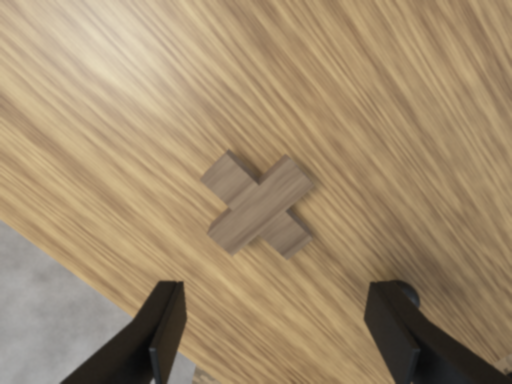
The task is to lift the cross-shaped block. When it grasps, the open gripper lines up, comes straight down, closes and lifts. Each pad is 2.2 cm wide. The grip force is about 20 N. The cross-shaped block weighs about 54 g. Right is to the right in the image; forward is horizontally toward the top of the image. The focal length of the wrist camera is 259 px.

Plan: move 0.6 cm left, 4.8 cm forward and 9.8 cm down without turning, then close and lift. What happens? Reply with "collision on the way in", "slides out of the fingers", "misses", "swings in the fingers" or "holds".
slides out of the fingers
